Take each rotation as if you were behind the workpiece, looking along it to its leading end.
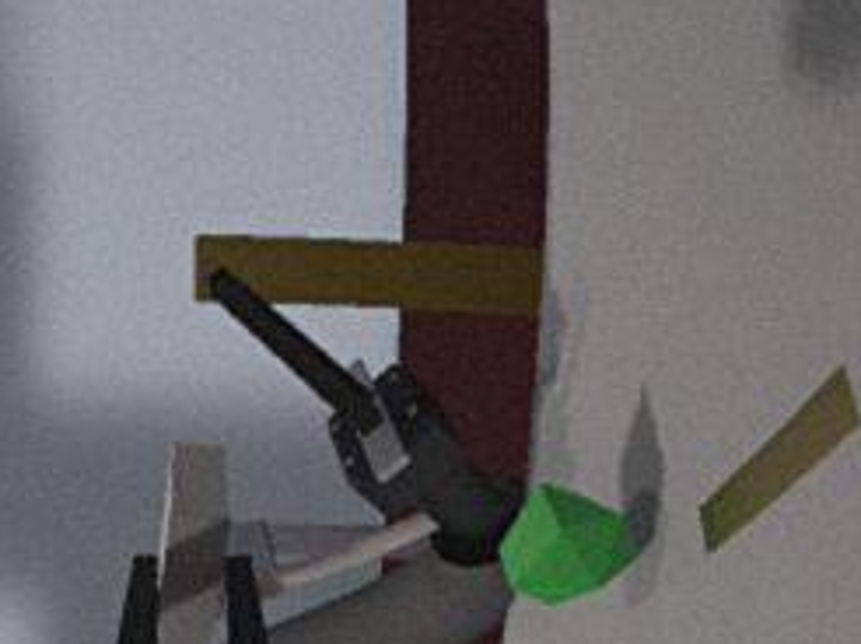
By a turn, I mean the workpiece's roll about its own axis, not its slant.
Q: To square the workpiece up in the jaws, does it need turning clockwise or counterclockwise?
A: Counterclockwise
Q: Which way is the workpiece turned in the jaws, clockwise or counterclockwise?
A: Clockwise
